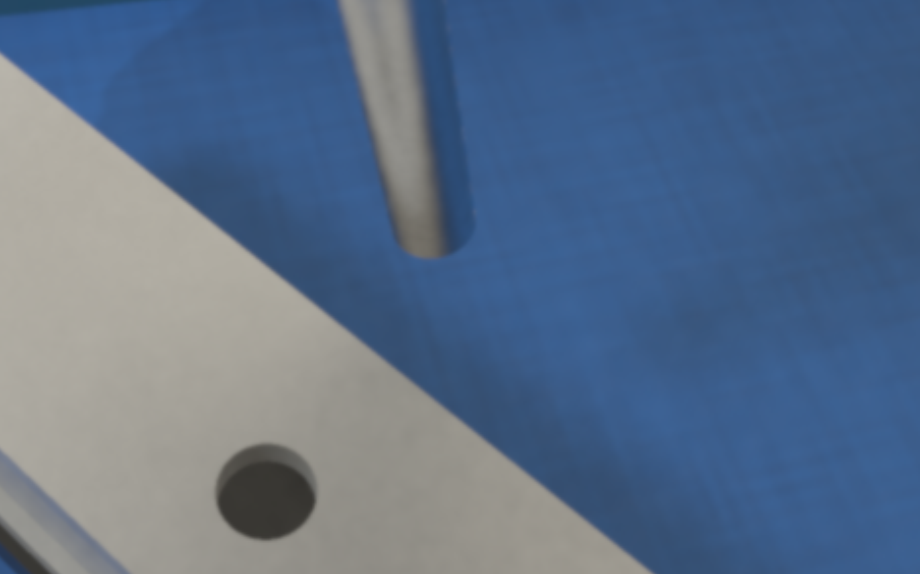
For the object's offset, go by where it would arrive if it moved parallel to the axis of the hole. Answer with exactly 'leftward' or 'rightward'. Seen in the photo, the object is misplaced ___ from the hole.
rightward
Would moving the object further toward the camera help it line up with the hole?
Yes
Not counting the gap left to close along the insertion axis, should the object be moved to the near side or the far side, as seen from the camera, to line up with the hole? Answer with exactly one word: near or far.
near
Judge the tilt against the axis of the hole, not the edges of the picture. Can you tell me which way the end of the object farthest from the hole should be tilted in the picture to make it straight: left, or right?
Right
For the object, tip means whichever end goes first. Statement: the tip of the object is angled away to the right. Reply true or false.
true
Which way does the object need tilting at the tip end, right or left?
Left
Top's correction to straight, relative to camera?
1.6° away from the camera.
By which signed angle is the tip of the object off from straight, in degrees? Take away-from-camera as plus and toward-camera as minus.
+1.6°
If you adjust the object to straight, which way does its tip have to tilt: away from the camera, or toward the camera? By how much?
Toward the camera, 1.6 degrees
